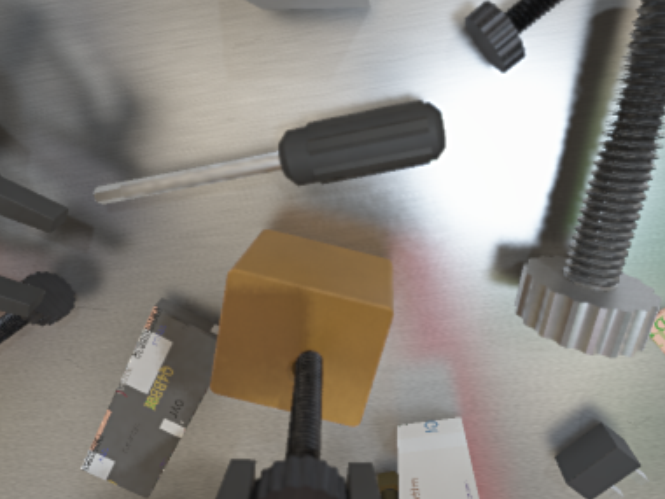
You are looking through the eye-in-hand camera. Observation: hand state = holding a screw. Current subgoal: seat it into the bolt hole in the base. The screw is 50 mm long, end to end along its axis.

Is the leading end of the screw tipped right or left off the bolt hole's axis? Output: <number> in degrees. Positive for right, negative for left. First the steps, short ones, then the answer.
Leading end at (309,360)
30 mm back along its center line: (304,439)
If it were straight, that would be at (288,439)
The difference has a component of 15.0 px right
At about 4.32 px/mm, that's 15.0 / 4.32 = 3.5 mm
Its tail end leans asin(3.5 / 30) = 7° that way, so its leading end points left
=> -7
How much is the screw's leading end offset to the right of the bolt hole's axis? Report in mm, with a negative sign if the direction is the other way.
0.5
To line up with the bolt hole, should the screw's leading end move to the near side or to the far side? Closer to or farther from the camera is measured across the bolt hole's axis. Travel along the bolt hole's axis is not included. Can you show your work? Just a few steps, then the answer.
Leading end at (309,360), bolt hole at (304,372)
Gap along the axis ≈ 1.6 mm
Pushed straight in, it lands at (310,357)
Its miss has a component of 15.5 px to the near side
Scale that way ≈ 2.77 px/mm
Offset = 15.5 / 2.77 = 5.6 mm
=> far side
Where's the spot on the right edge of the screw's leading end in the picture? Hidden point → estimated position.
(322,363)
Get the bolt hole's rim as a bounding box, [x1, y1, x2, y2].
[290, 360, 319, 384]
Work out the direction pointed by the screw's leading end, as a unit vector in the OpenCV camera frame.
[-0.06, -0.34, 0.94]
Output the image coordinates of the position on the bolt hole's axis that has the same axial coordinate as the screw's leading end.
(304,375)
